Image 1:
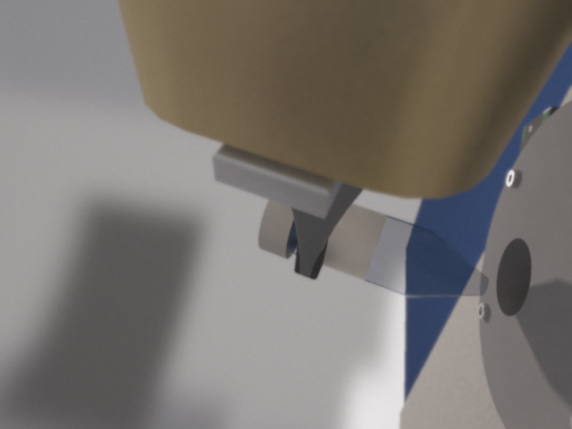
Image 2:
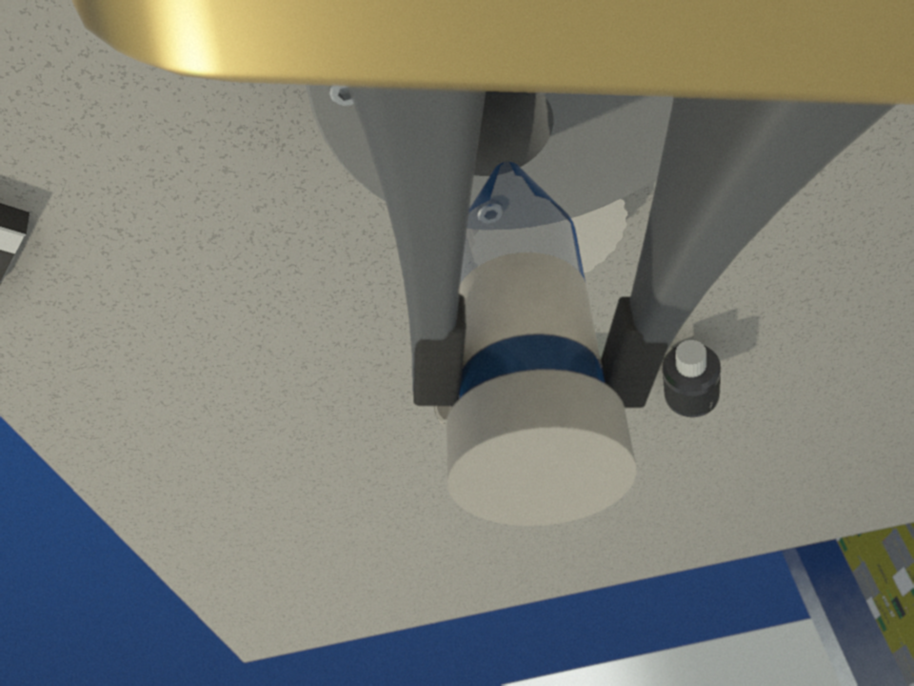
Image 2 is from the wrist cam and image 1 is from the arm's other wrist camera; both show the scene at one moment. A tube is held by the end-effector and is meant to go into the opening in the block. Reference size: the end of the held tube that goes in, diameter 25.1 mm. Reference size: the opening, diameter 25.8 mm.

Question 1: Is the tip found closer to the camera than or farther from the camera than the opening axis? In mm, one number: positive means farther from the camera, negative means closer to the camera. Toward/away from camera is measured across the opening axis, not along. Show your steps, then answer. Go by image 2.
Image 2: tip at (507, 173), opening at (496, 131)
Image 1: tip at (484, 286), opening at (512, 276)
Let g be the gap along the axis, d the offset away from image 2's camera, and s the offset to the right in image 2
s ≈ -0.7 mm
In image 2 it looks 9.2 mm out along the axis: 0.67 g + 0.75 d = 9.2
In image 1 it looks 5.0 mm across the axis (down is positive): 0.84 d + 0.54 s = 5.0
Solving: g = 6.6 mm, d = 6.4 mm
Answer: 6.4

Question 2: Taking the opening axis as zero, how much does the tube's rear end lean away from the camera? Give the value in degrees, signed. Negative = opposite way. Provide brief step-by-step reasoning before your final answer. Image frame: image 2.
Tip at (507, 173)
50 mm back along its center line: (526, 346)
If it were straight, that would be at (567, 354)
The difference has a component of 17.3 px closer to the camera
At about 2.96 px/mm, that's 17.3 / 2.96 = 5.8 mm
Its rear end leans asin(5.8 / 50) = 7° that way, so its tip points farther from the camera
Answer: -7

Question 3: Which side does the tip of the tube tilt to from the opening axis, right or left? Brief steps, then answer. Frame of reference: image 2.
Tip at (507, 173)
50 mm back along its center line: (526, 346)
If it were straight, that would be at (567, 354)
The difference has a component of 35.3 px left
At about 5.45 px/mm, that's 35.3 / 5.45 = 6.5 mm
Its rear end leans asin(6.5 / 50) = 7° that way, so its tip points right
Answer: right
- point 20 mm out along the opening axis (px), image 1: (449, 265)
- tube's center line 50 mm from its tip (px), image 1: (345, 237)
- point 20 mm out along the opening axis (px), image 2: (517, 194)
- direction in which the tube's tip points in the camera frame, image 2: [-0.03, -0.76, 0.65]
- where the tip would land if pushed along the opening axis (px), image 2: (500, 153)
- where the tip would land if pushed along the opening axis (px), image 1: (505, 290)

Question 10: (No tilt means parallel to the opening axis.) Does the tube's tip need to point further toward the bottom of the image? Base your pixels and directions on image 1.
No
